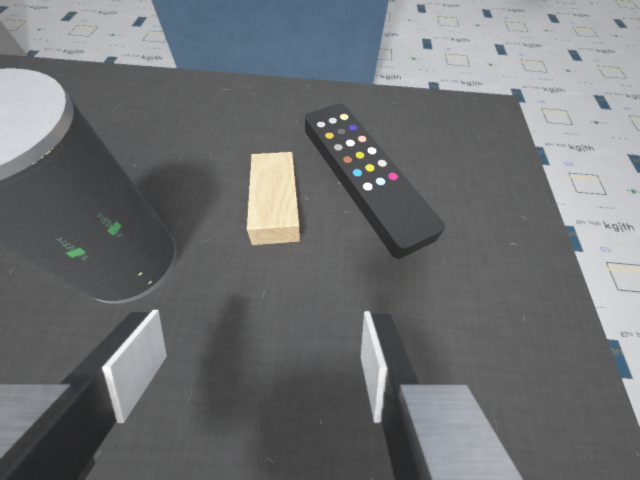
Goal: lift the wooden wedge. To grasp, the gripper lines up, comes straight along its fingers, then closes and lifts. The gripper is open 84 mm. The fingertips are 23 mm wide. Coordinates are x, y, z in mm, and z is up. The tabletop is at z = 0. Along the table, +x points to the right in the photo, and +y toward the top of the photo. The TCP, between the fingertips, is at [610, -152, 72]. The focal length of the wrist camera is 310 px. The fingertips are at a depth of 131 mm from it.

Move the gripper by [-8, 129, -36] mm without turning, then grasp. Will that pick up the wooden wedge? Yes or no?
No

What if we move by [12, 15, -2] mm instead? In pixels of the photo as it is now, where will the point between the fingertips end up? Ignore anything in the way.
[294, 302]

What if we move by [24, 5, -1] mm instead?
[319, 322]

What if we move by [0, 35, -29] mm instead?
[276, 283]

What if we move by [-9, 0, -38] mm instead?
[254, 351]

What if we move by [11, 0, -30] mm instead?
[292, 348]

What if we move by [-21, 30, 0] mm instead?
[225, 269]

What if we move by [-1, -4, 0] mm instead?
[260, 344]

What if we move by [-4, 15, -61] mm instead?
[272, 332]
